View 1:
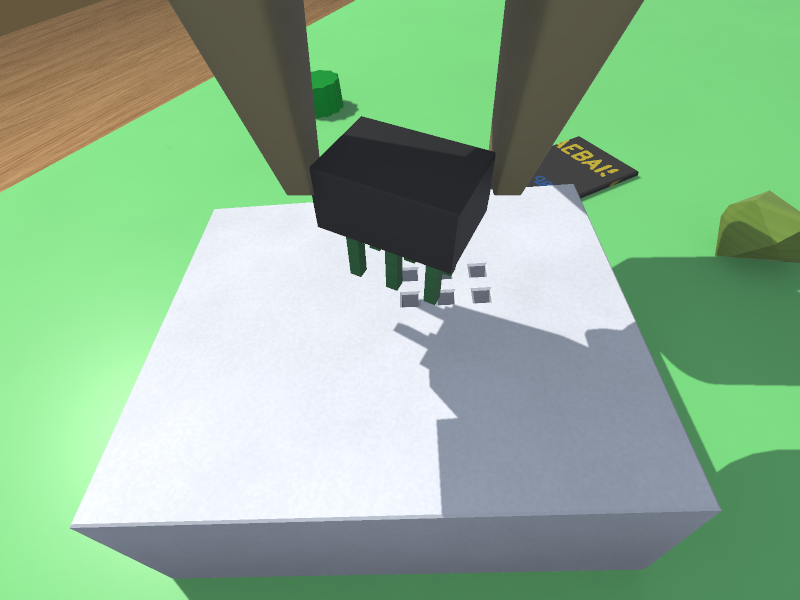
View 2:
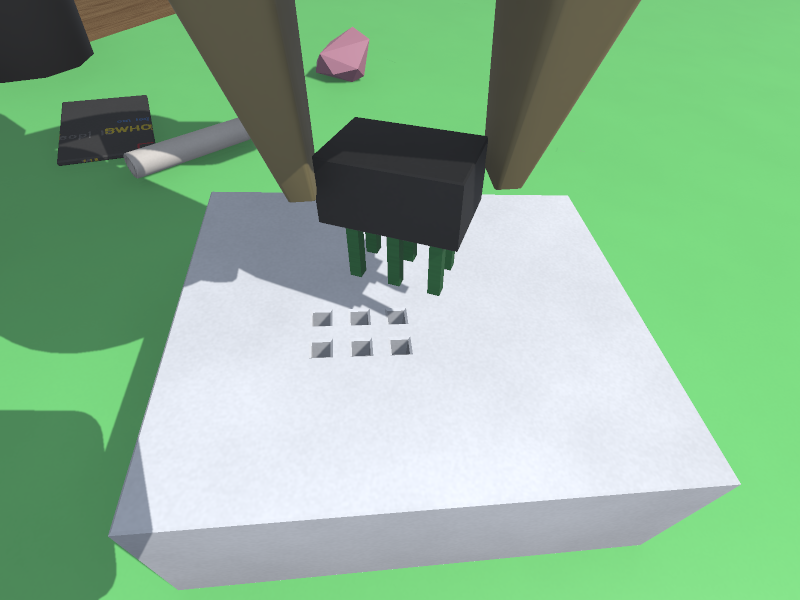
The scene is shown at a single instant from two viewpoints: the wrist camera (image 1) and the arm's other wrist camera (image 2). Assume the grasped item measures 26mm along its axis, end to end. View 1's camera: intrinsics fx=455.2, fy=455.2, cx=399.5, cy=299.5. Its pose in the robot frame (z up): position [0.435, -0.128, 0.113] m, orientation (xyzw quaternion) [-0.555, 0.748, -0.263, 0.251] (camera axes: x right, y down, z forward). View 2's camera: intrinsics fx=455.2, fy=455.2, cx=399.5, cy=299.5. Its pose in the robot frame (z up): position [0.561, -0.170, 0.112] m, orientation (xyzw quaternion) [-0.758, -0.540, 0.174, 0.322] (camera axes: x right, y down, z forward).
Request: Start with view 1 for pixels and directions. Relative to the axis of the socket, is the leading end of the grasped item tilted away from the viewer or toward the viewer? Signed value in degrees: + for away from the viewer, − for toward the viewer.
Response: 4
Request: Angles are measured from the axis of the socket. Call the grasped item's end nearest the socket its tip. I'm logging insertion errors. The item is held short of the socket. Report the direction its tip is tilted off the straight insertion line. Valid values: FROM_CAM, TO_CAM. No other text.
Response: FROM_CAM
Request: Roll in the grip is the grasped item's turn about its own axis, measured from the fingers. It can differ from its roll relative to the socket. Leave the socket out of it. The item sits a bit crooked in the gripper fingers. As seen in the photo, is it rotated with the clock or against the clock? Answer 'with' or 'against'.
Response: with
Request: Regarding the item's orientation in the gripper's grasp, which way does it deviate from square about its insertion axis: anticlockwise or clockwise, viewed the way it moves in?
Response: Clockwise
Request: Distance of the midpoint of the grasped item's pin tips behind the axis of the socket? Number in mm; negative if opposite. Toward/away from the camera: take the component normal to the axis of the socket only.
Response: -6.6
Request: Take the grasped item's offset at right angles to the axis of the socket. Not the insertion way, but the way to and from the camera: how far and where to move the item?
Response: 6.6 mm farther from the camera
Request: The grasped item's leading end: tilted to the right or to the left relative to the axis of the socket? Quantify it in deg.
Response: Left, 5°
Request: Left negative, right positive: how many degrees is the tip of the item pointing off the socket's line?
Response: -5°
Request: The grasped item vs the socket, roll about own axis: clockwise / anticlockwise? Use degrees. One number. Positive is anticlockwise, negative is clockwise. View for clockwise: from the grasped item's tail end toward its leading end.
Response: -26
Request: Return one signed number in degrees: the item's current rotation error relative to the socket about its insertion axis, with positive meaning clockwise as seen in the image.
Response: 26
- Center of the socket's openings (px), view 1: (444,284)
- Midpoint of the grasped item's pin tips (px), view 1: (403,271)
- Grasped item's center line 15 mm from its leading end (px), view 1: (403,213)
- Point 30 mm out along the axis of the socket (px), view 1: (443,168)
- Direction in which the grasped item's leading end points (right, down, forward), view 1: [0.00, 0.62, 0.78]
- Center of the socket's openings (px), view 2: (360,331)
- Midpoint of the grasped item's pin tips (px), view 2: (402,269)
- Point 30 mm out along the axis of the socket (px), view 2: (363,214)
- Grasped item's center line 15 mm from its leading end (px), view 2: (402,204)
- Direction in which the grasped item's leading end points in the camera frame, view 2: [0.01, 0.72, 0.69]
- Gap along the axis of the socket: 11.4 mm
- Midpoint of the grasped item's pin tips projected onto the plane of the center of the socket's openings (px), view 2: (398,306)
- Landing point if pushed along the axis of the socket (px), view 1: (407,308)
